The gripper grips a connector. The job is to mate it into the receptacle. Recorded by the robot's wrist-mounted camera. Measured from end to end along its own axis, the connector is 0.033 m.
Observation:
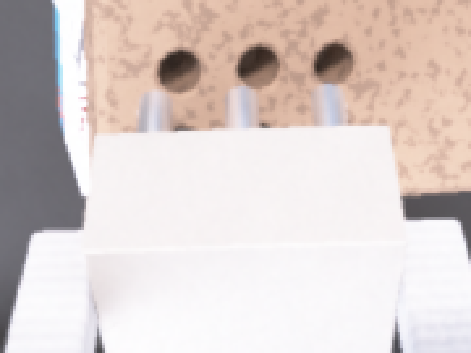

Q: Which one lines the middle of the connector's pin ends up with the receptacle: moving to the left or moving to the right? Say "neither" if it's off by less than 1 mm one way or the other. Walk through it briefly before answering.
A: Leading end at (243, 130), receptacle at (259, 107)
Gap along the axis ≈ 8.2 mm
Pushed straight in, it lands at (229, 114)
Its miss has a component of 29.6 px to the left
Scale that way ≈ 6.42 px/mm
Offset = 29.6 / 6.42 = 4.6 mm
=> right

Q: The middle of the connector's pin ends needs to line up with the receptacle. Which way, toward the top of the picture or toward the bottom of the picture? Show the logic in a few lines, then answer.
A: Leading end at (243, 130), receptacle at (259, 107)
Gap along the axis ≈ 8.2 mm
Pushed straight in, it lands at (229, 114)
Its miss has a component of 6.1 px toward the bottom of the picture
Scale that way ≈ 6.33 px/mm
Offset = 6.1 / 6.33 = 1.0 mm
=> up

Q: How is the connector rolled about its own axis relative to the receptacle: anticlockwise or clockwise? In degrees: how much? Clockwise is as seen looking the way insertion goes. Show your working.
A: Across its leading end, its midline runs from (148, 134) to (338, 128)
Matched to the receptacle, that would run from (147, 126) to (337, 135)
So it's rolled about 6° anticlockwise
=> 6° anticlockwise

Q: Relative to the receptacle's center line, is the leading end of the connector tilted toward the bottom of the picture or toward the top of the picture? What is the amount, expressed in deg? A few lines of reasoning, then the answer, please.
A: Leading end at (243, 130)
30 mm back along its center line: (246, 295)
If it were straight, that would be at (308, 209)
The difference has a component of 95.2 px toward the bottom of the picture
At about 7.59 px/mm, that's 95.2 / 7.59 = 12.5 mm
Its back end leans asin(12.5 / 30) = 25° that way, so its leading end points toward the top of the picture
=> 25° up

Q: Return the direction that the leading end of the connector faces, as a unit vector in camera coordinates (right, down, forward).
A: [0.04, -0.78, 0.63]

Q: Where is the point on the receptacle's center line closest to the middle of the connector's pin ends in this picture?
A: (274, 123)

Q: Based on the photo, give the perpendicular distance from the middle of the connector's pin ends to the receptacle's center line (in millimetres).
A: 4.7
